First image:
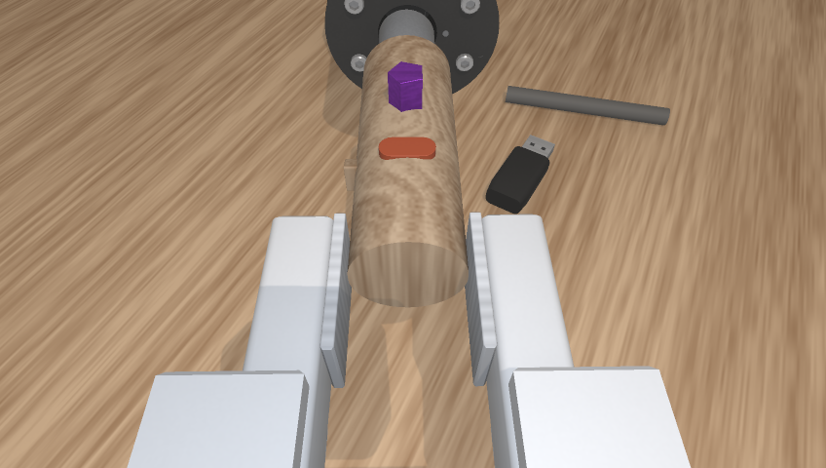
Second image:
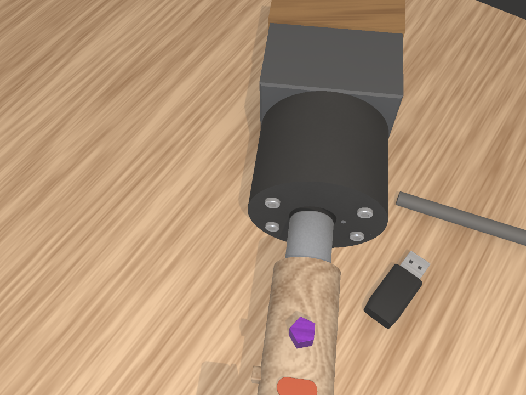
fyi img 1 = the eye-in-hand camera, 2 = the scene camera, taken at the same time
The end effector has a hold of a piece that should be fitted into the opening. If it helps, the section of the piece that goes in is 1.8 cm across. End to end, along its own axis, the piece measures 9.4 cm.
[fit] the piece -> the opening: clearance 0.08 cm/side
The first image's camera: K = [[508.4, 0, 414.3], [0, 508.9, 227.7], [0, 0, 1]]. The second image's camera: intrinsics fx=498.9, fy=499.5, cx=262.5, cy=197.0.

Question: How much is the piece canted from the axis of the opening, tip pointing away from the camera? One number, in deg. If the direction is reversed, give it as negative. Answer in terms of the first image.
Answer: -0.2
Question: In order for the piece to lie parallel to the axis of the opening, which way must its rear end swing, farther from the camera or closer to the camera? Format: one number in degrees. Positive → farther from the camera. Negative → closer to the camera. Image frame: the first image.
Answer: -0.2
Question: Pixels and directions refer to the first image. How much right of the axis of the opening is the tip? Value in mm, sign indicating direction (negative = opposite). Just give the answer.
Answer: 0
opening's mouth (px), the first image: (407, 33)
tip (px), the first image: (406, 34)
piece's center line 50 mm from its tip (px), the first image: (407, 138)
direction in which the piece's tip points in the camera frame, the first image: [-0.01, -0.79, 0.61]
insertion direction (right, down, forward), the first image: [-0.01, -0.79, 0.61]
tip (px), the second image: (311, 220)
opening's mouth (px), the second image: (312, 218)
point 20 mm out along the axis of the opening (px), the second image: (308, 263)
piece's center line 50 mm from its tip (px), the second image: (300, 343)
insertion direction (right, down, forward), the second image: [0.13, -0.86, 0.49]
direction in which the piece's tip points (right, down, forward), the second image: [0.13, -0.86, 0.49]
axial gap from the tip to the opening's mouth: 2 mm
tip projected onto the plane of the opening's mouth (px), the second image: (312, 217)
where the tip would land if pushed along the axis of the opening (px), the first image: (406, 31)
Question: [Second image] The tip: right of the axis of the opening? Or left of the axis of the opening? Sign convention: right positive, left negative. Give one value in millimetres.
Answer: 0
